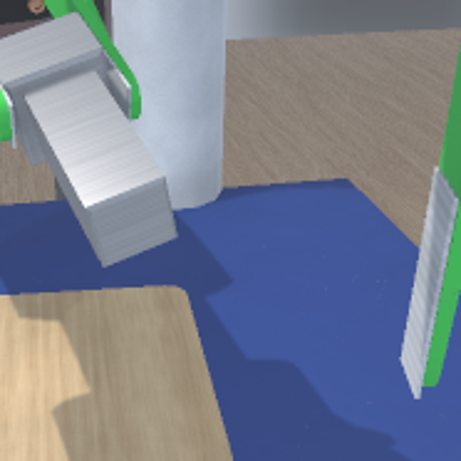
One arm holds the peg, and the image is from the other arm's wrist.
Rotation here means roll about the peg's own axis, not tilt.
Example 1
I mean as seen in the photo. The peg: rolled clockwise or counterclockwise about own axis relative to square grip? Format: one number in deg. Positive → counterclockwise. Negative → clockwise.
13
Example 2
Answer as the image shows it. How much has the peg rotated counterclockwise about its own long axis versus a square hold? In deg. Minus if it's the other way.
13
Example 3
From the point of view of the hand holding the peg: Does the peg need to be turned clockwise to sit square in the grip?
No
